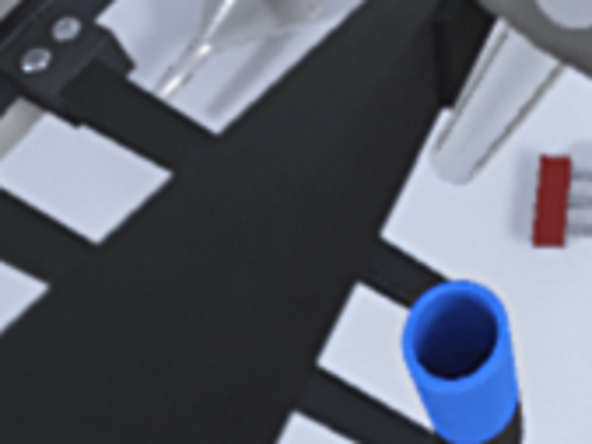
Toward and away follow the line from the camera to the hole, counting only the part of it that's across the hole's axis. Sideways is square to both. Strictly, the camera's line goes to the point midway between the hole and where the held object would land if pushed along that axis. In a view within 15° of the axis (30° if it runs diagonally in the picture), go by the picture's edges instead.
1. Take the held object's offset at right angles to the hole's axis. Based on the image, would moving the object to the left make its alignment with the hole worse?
No
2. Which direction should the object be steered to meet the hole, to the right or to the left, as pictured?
It should be steered to the left.
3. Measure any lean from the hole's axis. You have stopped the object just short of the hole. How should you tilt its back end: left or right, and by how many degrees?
Left, 17.3°
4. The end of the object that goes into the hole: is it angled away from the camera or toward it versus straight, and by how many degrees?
Away from the camera, 8.1°
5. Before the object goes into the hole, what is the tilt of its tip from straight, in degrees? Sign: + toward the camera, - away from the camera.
-8.1°
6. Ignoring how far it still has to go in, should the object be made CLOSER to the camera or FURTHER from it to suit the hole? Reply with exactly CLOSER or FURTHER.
CLOSER
